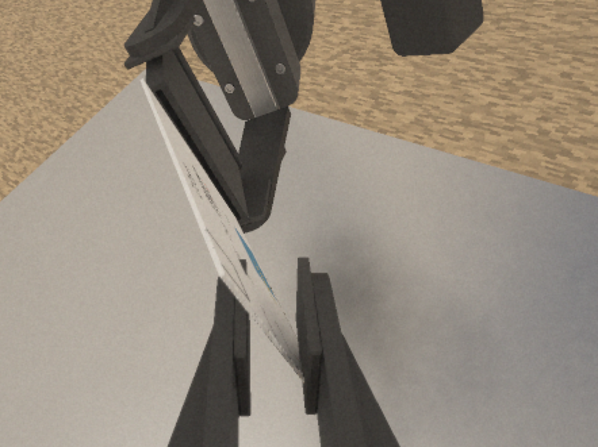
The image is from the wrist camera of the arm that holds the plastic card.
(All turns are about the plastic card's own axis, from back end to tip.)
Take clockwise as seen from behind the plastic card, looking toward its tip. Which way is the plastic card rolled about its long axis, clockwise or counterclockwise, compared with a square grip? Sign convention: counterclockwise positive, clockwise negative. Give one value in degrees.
25

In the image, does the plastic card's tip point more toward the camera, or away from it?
Away

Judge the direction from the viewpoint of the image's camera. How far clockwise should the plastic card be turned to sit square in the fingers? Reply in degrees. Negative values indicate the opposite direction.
25

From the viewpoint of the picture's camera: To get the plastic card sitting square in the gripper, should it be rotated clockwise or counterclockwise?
Clockwise
